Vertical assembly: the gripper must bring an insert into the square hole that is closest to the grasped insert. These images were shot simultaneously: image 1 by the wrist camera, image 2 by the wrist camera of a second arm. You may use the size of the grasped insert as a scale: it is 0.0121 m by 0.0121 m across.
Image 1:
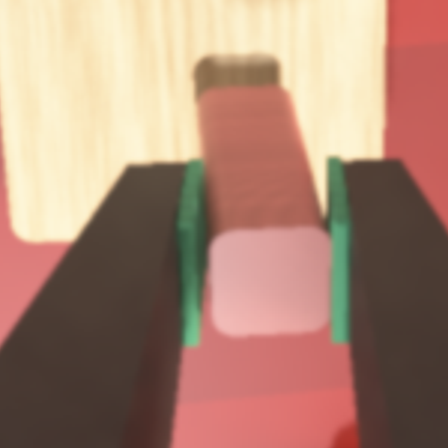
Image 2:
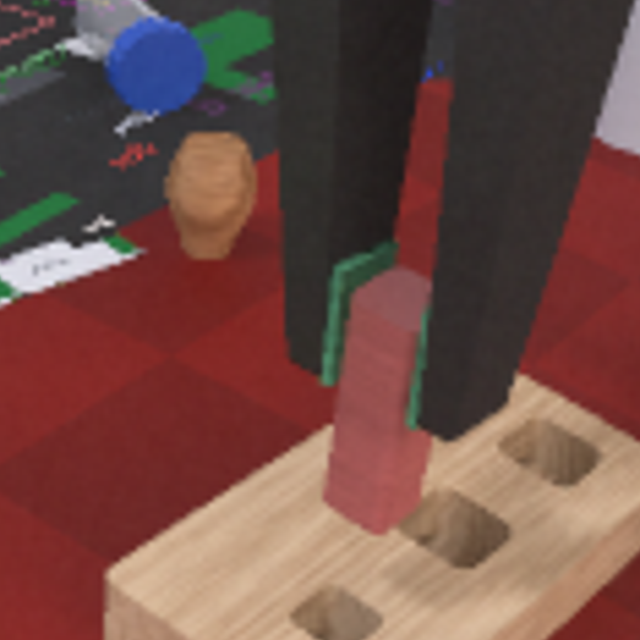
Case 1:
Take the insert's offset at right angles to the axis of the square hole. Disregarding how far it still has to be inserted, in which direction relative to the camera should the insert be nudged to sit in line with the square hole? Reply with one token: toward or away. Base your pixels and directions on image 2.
toward

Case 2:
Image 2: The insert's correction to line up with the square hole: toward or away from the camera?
Toward

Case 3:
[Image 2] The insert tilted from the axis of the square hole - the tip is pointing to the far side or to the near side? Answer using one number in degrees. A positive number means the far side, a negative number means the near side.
4

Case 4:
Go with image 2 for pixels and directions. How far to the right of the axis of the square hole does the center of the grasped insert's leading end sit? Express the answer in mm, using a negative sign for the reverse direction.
2

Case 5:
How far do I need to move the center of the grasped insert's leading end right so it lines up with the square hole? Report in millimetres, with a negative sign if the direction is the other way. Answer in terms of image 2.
-2

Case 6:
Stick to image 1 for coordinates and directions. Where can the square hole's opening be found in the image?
x=238, y=96

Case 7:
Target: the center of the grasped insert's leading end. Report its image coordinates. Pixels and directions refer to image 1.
x=246, y=131

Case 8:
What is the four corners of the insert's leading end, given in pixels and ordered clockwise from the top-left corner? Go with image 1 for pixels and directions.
x=196, y=88, x=294, y=84, x=294, y=173, x=199, y=177

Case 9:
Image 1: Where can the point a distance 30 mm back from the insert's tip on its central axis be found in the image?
x=265, y=245

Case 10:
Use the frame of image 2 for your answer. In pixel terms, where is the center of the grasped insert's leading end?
x=371, y=499

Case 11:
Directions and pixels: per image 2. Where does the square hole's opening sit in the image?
x=336, y=618

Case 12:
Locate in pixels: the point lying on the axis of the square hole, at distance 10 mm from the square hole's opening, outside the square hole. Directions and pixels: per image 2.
x=346, y=573

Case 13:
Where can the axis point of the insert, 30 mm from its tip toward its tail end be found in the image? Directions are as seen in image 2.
x=399, y=343

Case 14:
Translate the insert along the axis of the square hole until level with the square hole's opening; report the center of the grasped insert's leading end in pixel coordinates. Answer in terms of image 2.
x=348, y=610

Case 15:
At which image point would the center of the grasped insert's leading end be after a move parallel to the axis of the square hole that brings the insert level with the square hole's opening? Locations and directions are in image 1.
x=238, y=76
